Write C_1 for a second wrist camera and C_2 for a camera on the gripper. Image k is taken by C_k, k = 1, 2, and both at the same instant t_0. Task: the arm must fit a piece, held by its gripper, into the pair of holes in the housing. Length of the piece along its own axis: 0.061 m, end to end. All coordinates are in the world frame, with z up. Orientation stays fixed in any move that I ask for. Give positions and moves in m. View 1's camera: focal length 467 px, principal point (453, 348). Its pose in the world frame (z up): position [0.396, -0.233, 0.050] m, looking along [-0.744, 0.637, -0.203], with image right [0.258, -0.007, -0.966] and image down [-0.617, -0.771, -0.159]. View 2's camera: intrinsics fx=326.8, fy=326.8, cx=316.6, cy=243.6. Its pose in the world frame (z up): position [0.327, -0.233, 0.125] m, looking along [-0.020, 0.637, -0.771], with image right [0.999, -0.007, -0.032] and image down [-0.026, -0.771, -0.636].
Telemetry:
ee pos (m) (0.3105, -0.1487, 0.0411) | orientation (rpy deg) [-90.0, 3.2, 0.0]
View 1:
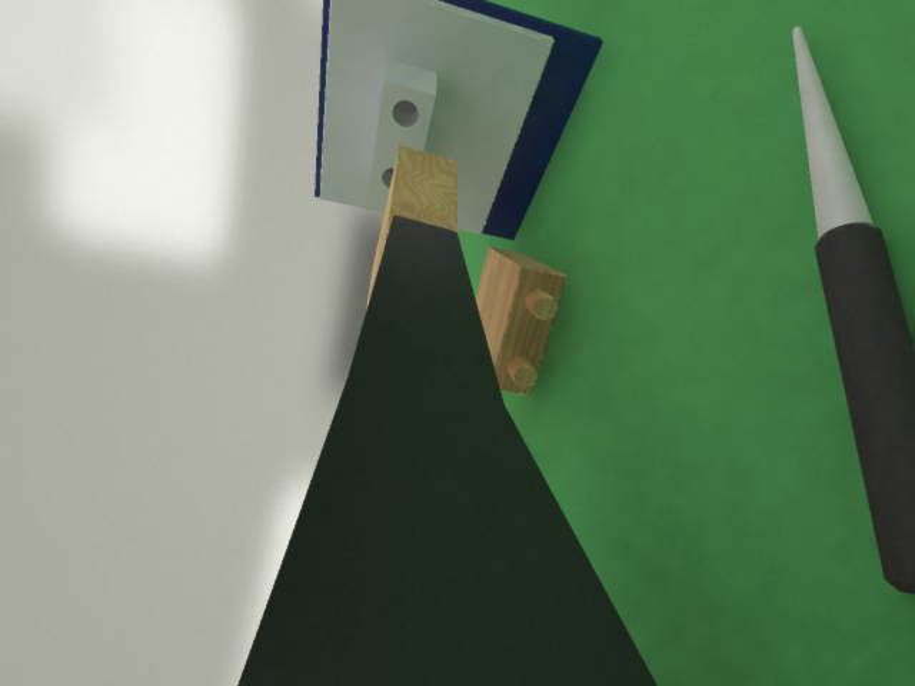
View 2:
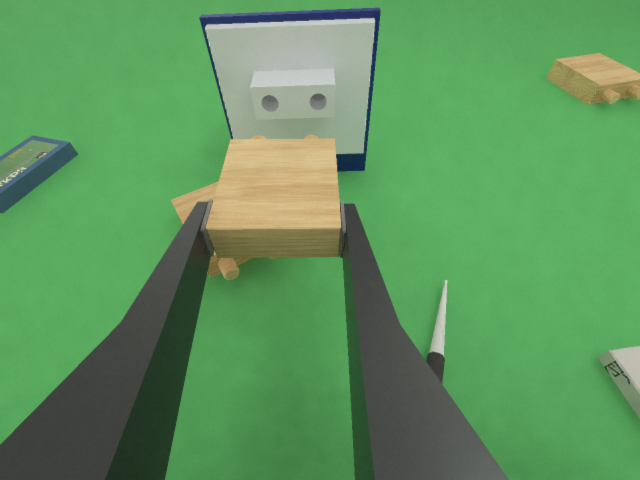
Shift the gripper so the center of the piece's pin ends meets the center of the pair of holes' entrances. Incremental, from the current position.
(0.0036, 0.0235, 0.0064)

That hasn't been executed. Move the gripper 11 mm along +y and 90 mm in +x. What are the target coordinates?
(0.4005, -0.1377, 0.0411)

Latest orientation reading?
[-90.0, 3.2, 0.0]
